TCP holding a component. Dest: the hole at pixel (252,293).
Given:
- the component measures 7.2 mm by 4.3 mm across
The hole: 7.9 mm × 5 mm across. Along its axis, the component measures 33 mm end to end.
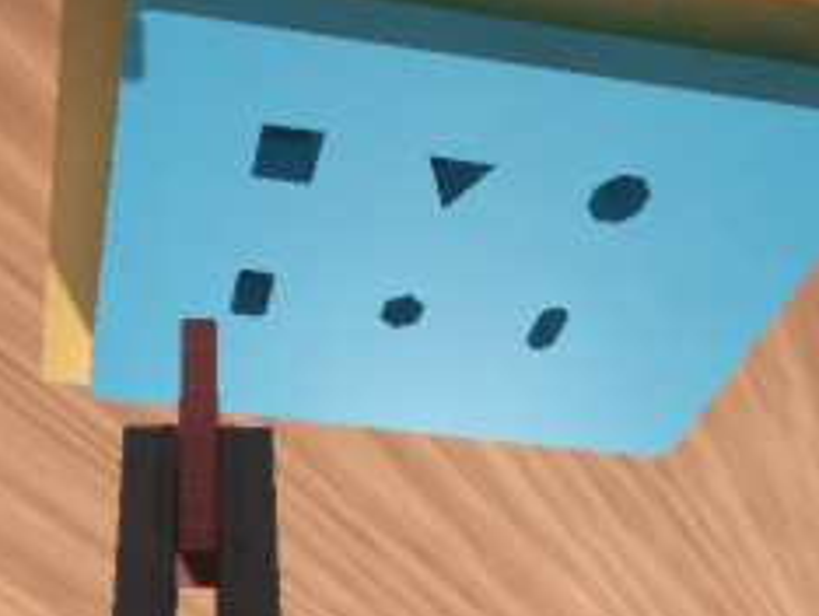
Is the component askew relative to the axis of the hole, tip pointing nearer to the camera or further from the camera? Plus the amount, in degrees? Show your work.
If it were straight, the component would be seen about 45° from end-on
It's seen about 45° from end-on
Its tail end leans 45 - 45 = 0°
Answer: 0°
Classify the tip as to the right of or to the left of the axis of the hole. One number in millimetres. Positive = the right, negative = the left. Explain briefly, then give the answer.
Tip at [199, 340], hole at [252, 293]
Gap along the axis ≈ 14.5 mm
Pushed straight in, it lands at [199, 259]
Its miss has a component of 52.1 px to the left
Scale that way ≈ 7.73 px/mm
Offset = 52.1 / 7.73 = 6.7 mm
Answer: -6.7
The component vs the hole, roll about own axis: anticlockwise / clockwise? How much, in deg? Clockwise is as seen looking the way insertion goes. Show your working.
Across its tip, its midline runs from [181, 340] to [217, 340]
Matched to the hole, that would run from [181, 338] to [216, 342]
So it's rolled about 8° anticlockwise
Answer: Anticlockwise, 8°
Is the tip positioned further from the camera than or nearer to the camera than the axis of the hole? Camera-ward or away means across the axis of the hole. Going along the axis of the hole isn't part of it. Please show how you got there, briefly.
Tip at [199, 340], hole at [252, 293]
Gap along the axis ≈ 14.5 mm
Pushed straight in, it lands at [199, 259]
Its miss has a component of 35.7 px nearer to the camera
Scale that way ≈ 5.9 px/mm
Offset = 35.7 / 5.9 = 6.1 mm
Answer: Nearer
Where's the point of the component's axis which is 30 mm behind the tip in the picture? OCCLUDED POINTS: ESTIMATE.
[197, 547]
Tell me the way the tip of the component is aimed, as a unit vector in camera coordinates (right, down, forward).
[0.00, -0.81, 0.58]
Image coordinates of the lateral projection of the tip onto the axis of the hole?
[255, 374]
